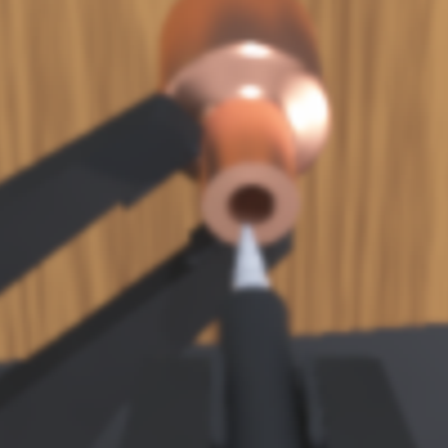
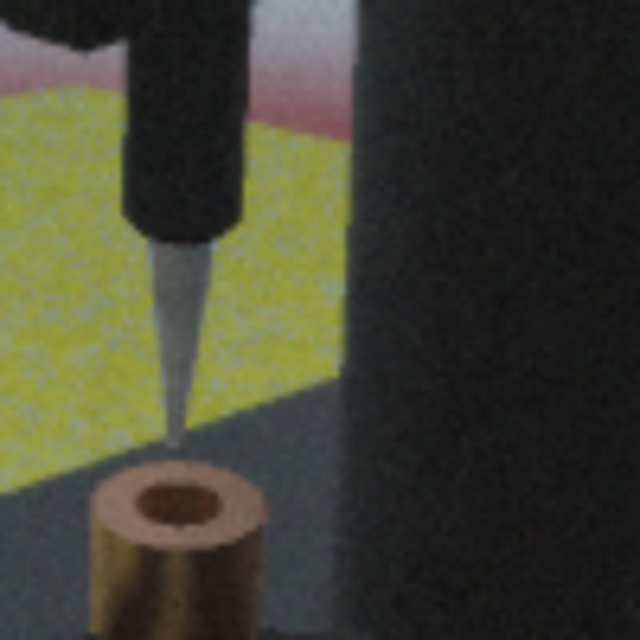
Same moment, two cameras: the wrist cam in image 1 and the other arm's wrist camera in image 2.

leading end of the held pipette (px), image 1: (246, 229)
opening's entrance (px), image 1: (251, 205)
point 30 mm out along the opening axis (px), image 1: (263, 346)
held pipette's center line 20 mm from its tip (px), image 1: (253, 323)
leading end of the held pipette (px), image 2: (175, 444)
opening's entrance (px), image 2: (178, 503)
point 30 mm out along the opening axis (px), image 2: (191, 119)
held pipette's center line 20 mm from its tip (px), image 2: (183, 186)
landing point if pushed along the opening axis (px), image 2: (173, 509)
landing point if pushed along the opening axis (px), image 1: (244, 206)

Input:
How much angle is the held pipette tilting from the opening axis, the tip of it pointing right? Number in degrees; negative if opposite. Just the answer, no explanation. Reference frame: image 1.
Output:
0

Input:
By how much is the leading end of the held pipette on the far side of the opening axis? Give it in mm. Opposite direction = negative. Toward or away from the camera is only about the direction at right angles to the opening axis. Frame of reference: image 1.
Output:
+0.1
